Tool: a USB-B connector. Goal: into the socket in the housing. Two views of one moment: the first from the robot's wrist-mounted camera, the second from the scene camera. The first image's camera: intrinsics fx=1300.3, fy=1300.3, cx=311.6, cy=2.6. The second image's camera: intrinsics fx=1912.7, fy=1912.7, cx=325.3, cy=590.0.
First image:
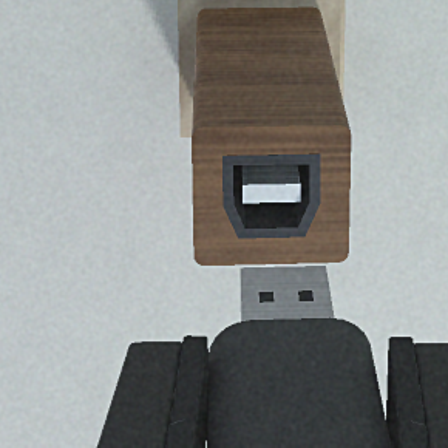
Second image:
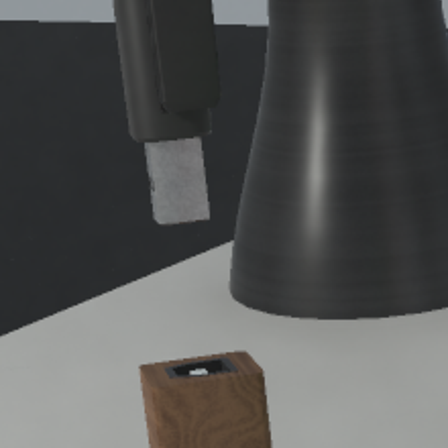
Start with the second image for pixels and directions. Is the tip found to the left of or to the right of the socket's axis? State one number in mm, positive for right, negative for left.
0.0
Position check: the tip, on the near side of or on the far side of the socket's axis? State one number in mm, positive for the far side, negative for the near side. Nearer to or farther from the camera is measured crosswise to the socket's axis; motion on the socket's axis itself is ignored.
-0.2
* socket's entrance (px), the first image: (271, 196)
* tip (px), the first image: (282, 300)
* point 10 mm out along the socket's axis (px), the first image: (275, 239)
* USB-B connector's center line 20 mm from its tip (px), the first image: (295, 429)
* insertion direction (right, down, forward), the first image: [-0.07, -0.30, 0.95]
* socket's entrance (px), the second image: (199, 368)
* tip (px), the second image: (181, 220)
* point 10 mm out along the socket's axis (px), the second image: (191, 302)
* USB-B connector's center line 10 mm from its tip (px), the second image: (172, 150)
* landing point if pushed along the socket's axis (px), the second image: (199, 368)
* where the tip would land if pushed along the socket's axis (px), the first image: (273, 196)
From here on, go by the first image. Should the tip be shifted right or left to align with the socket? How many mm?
left, 0.2 mm
